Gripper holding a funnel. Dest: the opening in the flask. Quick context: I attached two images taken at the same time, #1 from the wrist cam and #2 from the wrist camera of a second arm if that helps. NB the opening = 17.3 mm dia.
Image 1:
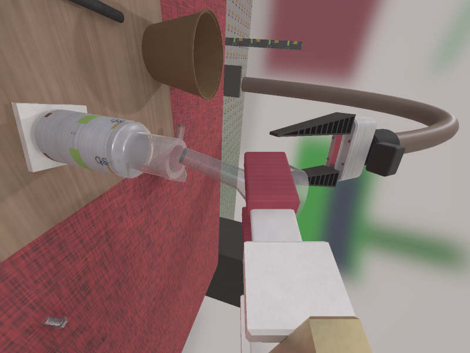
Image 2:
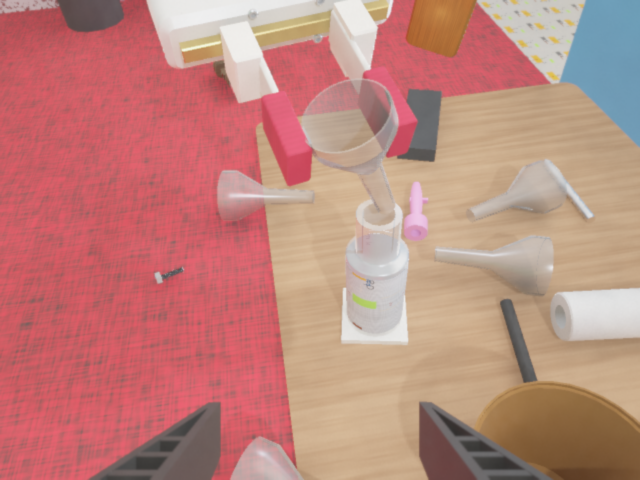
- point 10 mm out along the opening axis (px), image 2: (379, 199)
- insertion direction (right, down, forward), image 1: [-0.96, -0.20, 0.21]
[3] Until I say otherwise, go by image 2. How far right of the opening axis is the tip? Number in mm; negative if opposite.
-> 3.3
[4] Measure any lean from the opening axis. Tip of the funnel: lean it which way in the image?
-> Left
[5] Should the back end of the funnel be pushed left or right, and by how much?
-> Right, 15°
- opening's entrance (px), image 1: (177, 159)
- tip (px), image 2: (385, 205)
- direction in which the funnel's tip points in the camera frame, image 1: [-0.92, -0.38, -0.12]
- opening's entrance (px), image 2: (379, 214)
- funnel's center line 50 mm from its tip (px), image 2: (359, 145)
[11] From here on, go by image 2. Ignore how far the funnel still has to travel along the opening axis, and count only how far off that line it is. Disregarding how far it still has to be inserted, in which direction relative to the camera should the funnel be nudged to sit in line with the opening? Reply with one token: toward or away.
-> toward
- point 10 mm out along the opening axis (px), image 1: (192, 162)
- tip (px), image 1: (182, 155)
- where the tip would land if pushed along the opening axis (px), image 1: (176, 154)
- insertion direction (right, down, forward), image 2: [0.05, 0.69, 0.73]
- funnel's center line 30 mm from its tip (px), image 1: (230, 175)
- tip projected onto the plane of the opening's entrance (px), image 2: (385, 211)
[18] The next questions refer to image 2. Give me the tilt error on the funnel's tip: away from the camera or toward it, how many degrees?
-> Away from the camera, 15°
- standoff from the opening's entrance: 4.2 mm
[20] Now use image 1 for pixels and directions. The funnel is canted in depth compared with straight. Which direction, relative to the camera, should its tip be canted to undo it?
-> Away from the camera
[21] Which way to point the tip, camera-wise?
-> Away from the camera.
